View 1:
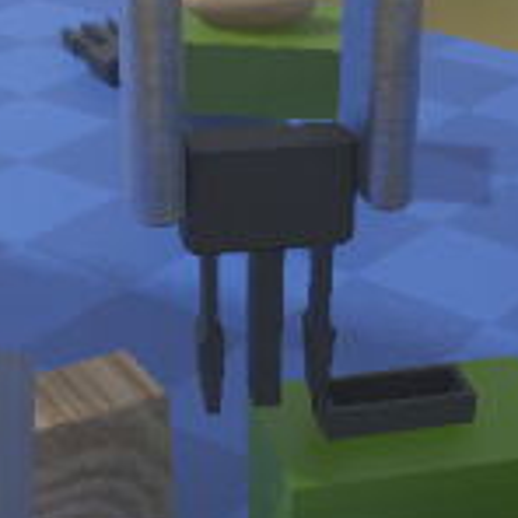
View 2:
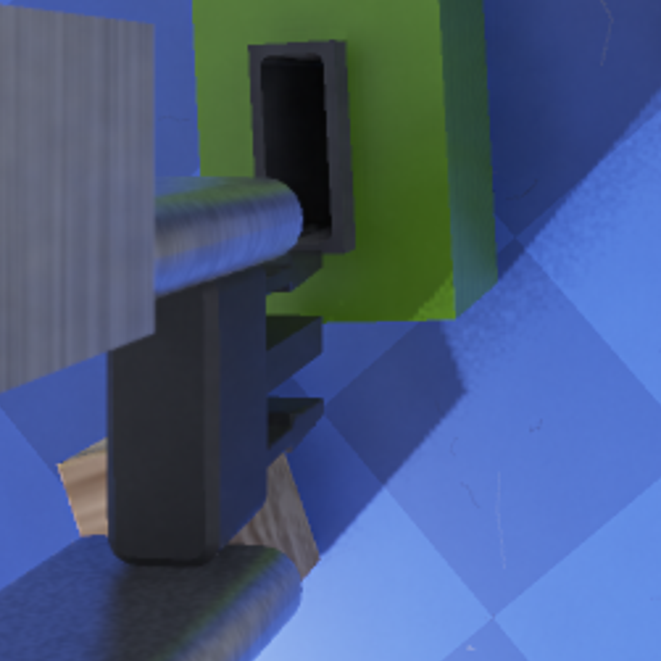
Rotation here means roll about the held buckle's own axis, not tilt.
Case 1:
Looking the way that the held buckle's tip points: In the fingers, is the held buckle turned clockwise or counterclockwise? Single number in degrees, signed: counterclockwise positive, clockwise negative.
0
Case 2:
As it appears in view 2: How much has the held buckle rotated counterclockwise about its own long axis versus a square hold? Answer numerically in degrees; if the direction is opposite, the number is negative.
0
